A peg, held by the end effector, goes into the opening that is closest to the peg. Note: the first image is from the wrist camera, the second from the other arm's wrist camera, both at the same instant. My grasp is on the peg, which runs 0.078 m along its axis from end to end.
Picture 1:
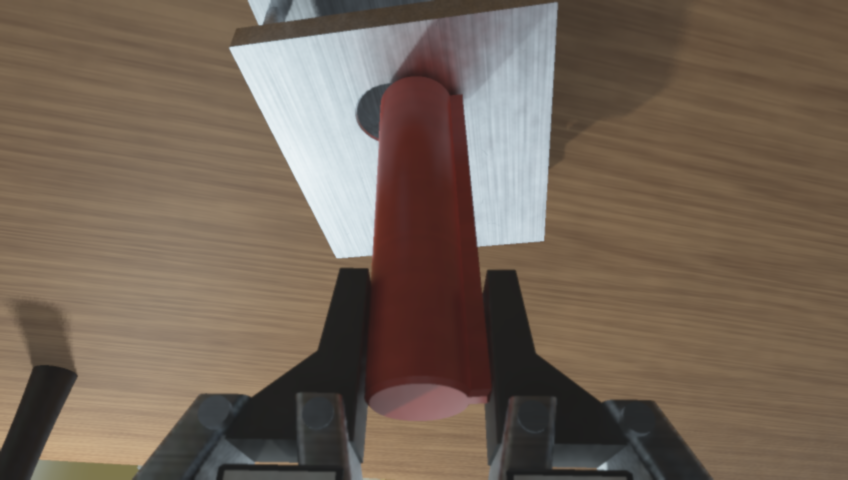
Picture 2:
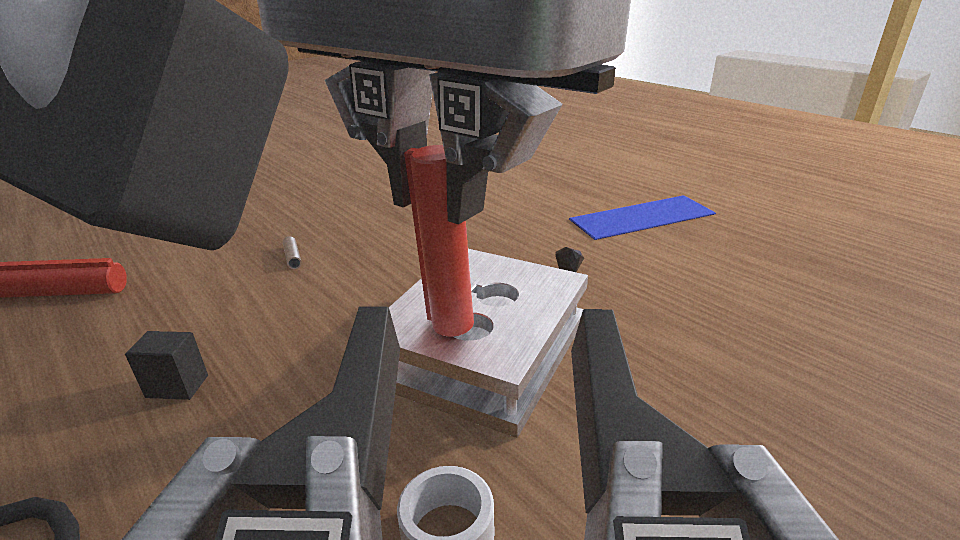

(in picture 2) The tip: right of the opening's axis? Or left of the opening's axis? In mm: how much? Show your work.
Tip at (453, 324), opening at (469, 325)
Gap along the axis ≈ 0.8 mm
Pushed straight in, it lands at (453, 326)
Its miss has a component of 16.6 px left
Scale that way ≈ 2.3 px/mm
Offset = 16.6 / 2.3 = 7.2 mm
Answer: Left, 7.2 mm

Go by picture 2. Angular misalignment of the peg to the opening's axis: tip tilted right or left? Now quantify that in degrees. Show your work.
Tip at (453, 324)
50 mm back along its center line: (442, 221)
If it were straight, that would be at (447, 220)
The difference has a component of 4.9 px left
At about 2.6 px/mm, that's 4.9 / 2.6 = 1.9 mm
Its rear end leans asin(1.9 / 50) = 2° that way, so its tip points right
Answer: Right, 2 degrees

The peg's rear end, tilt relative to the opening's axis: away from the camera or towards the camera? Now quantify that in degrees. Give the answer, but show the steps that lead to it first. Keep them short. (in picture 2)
If it were straight, the peg would be seen about 54° from end-on
It's seen about 53° from end-on
Its rear end leans 54 - 53 = 1° towards the camera, so its tip points away from the camera
Answer: Towards, 1 degree
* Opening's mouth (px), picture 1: (394, 115)
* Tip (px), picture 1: (416, 104)
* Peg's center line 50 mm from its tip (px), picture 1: (417, 265)
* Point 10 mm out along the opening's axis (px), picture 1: (393, 142)
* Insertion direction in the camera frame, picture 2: [0.02, 0.85, 0.52]
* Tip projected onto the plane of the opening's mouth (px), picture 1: (416, 102)
